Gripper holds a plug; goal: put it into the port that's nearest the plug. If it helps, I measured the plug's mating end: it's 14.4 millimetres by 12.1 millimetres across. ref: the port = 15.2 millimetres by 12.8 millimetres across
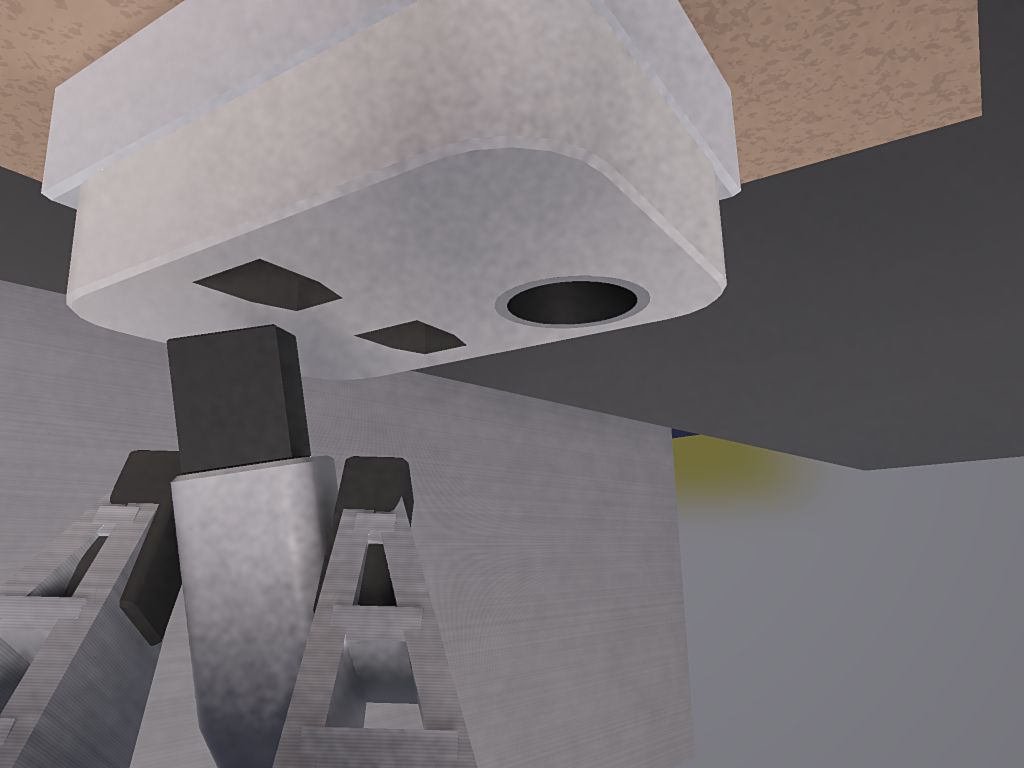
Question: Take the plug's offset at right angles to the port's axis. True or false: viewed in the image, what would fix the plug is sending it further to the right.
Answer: True
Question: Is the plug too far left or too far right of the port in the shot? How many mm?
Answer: Left, 3.5 mm
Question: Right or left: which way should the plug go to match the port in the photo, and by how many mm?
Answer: Right, 3.5 mm
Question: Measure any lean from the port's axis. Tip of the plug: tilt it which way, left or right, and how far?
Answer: 10° to the right
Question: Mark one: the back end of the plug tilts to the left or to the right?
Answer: right
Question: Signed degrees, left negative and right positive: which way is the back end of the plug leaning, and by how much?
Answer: +10°
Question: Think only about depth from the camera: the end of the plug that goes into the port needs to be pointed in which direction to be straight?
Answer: Away from the camera
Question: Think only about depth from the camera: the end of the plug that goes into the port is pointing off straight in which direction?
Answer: Toward the camera
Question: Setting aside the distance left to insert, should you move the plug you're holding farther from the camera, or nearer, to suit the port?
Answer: Farther
